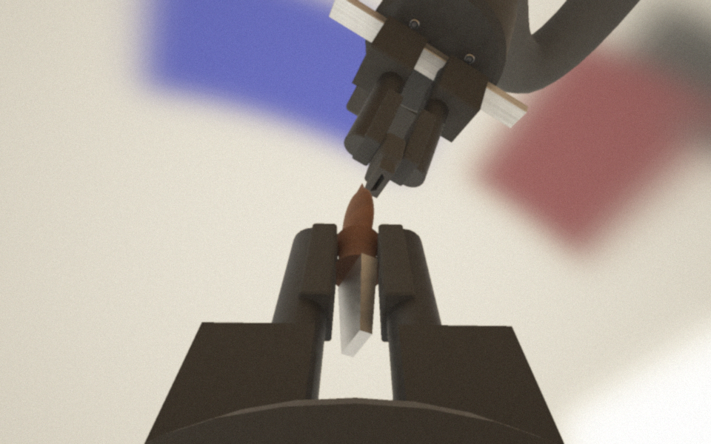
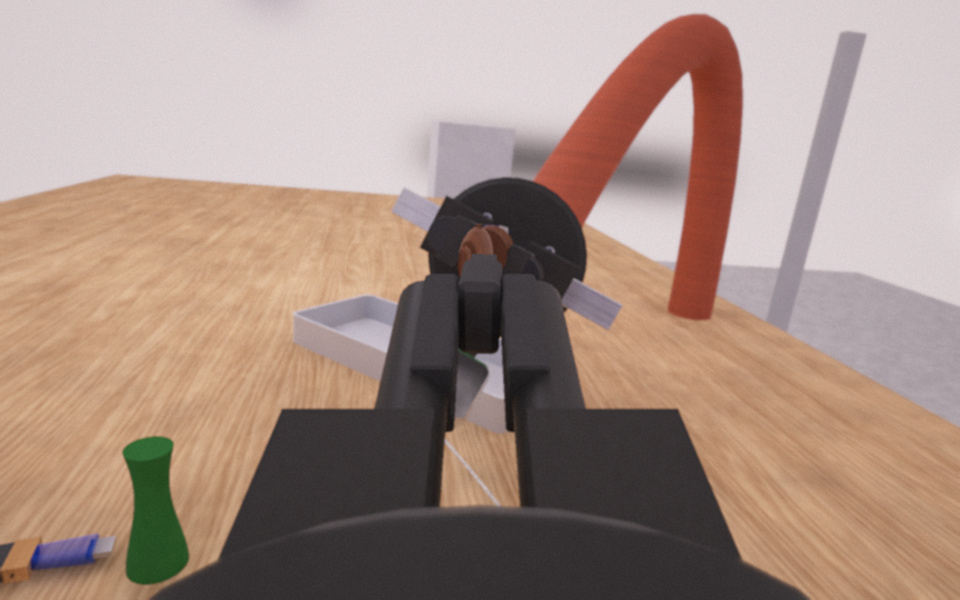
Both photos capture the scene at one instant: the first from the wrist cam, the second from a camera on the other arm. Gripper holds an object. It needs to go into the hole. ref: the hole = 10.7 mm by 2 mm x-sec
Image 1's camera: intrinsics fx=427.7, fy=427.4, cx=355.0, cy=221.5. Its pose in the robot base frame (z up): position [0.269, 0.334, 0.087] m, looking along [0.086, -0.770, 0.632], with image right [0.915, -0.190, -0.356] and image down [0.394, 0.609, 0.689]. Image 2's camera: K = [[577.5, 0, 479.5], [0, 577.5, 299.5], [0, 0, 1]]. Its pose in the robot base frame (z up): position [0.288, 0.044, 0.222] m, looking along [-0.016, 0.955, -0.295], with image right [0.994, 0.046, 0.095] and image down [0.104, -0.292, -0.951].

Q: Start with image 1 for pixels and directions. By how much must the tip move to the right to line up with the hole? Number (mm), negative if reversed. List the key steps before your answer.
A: Tip at [358, 193], hole at [378, 183]
Gap along the axis ≈ 10.8 mm
Pushed straight in, it lands at [364, 176]
Its miss has a component of 15.4 px to the left
Scale that way ≈ 2.5 px/mm
Offset = 15.4 / 2.5 = 6.2 mm
Final answer: 6.2
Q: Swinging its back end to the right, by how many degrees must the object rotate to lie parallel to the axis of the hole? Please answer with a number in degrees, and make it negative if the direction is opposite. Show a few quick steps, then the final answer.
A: Tip at [358, 193]
50 mm back along its center line: [357, 289]
If it were straight, that would be at [320, 300]
The difference has a component of 31.4 px to the right
At about 3.38 px/mm, that's 31.4 / 3.38 = 9.3 mm
Its back end leans asin(9.3 / 50) = 11° that way, so its tip points to the left
Final answer: -11
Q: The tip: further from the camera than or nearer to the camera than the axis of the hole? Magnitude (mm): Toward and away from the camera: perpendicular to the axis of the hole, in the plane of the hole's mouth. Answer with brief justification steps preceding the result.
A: Image 1: tip at [358, 193], hole at [378, 183]
Image 2: tip at [463, 266], hole at [483, 281]
Let g be the gap along the axis, d the offset away from image 1's camera, and s the offset to the right in image 1
s ≈ -6.2 mm
In image 1 it looks 5.9 mm out along the axis: 0.65 g + 0.76 d + 0.02 s = 5.9
In image 2 it looks 3.4 mm out along the axis: 0.38 g + 0.92 d - 0.08 s = 3.4
Solving: g = 10.8 mm, d = -1.3 mm
Final answer: nearer, 1.3 mm
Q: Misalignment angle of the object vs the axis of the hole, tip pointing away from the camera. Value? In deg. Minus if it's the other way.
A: 10
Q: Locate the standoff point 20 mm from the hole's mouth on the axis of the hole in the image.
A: [367, 217]
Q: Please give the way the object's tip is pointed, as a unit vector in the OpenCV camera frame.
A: [0.01, -0.61, 0.79]
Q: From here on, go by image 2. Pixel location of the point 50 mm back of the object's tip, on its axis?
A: [494, 246]
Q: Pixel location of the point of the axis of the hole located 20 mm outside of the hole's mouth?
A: [487, 255]
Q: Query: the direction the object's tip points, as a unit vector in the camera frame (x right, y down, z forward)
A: [-0.20, 0.20, -0.96]
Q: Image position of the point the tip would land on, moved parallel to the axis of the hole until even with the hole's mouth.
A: [460, 281]
